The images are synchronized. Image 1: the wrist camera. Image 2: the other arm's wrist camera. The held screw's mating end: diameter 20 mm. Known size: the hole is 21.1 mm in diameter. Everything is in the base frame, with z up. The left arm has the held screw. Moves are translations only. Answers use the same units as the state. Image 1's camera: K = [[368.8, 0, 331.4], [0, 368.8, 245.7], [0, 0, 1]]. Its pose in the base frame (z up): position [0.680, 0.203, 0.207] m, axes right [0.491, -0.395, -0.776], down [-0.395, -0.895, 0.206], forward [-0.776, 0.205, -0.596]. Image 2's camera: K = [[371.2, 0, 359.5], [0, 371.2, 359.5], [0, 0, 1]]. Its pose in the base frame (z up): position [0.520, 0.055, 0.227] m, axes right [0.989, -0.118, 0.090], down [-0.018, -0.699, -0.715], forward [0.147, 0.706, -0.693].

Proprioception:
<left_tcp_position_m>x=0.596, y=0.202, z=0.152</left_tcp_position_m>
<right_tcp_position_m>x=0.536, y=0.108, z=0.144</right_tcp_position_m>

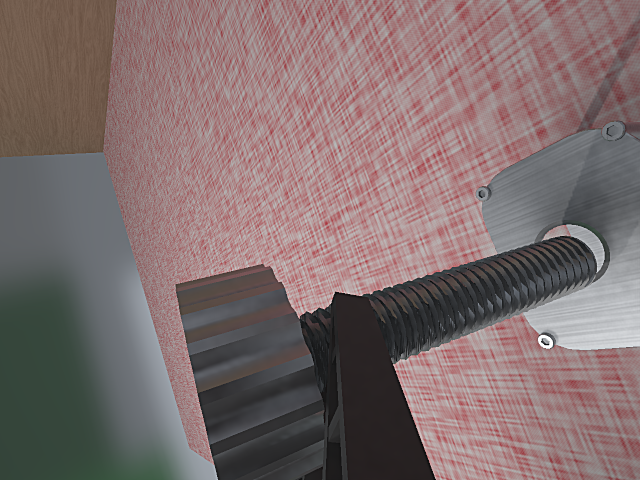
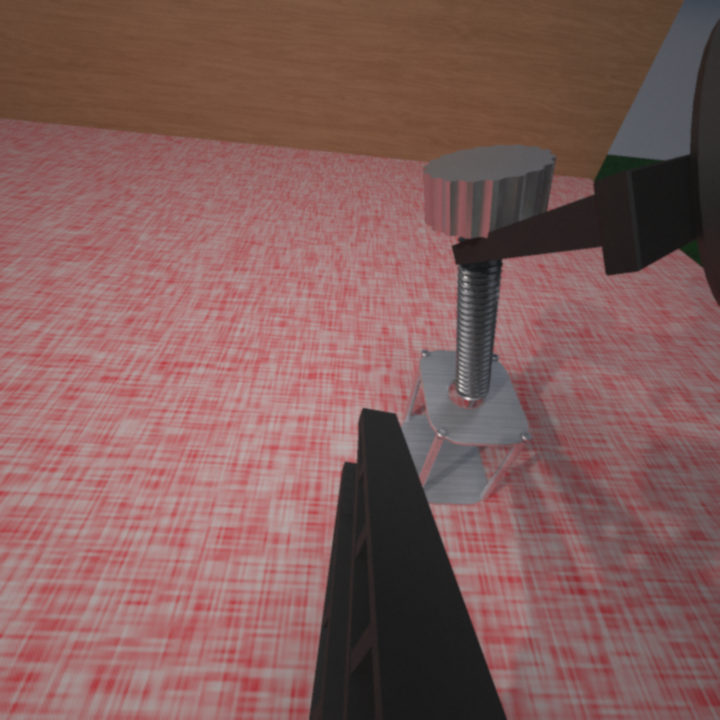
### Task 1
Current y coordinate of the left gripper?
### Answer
0.202 m
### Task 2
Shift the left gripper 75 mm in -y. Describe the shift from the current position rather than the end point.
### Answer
x=0.000, y=-0.075, z=0.000
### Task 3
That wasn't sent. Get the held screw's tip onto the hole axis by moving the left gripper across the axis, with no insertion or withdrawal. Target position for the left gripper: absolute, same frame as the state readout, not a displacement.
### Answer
x=0.595, y=0.204, z=0.152
